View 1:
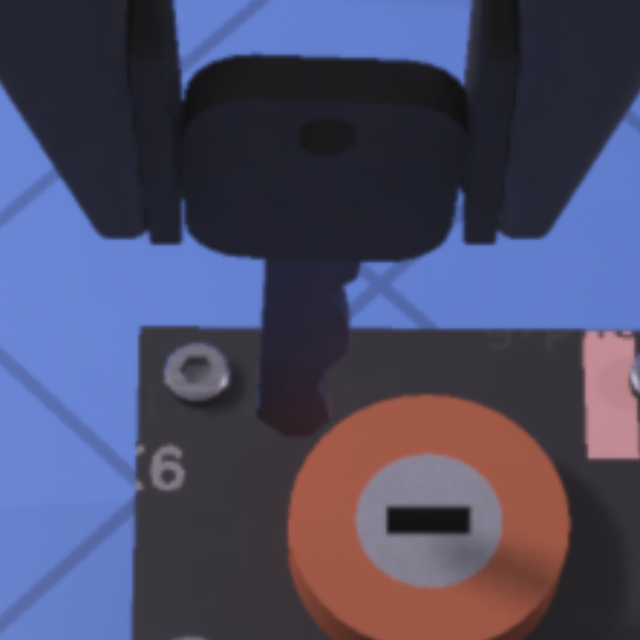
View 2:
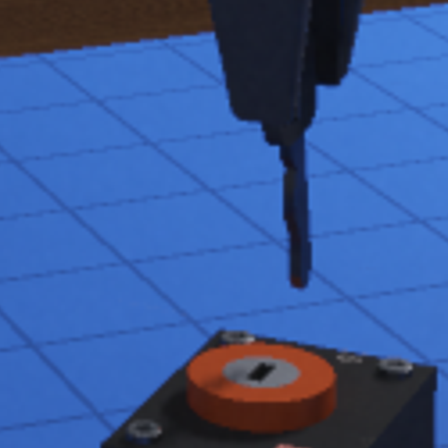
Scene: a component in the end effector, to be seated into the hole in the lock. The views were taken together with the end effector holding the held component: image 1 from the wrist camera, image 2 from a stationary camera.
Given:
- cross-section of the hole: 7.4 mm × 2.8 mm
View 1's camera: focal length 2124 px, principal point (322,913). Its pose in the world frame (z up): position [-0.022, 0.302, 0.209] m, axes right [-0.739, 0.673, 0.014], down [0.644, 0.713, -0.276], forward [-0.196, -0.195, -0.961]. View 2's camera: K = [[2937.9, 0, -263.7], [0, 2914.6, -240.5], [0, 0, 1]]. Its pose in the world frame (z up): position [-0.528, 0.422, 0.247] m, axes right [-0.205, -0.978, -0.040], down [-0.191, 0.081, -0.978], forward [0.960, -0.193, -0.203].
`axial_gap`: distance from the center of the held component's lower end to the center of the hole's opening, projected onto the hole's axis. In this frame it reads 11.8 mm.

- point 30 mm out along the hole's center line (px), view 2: (260,206)
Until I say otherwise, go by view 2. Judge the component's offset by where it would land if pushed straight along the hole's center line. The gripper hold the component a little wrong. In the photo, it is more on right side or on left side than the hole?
Right side
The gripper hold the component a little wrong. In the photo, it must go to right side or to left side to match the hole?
Left side
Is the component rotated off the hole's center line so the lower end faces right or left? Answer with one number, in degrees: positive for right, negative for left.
3
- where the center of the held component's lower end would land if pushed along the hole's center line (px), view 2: (300,350)
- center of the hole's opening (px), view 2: (261,372)
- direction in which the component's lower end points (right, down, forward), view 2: [0.10, 0.97, 0.22]
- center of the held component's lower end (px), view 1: (297,424)
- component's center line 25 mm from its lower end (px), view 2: (292,150)
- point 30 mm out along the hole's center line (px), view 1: (454,336)
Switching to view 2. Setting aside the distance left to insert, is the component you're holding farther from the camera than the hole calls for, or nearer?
Farther
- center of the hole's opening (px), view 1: (429,520)
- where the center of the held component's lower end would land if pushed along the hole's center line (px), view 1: (296,490)
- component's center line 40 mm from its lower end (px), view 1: (325,136)
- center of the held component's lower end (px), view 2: (300,286)
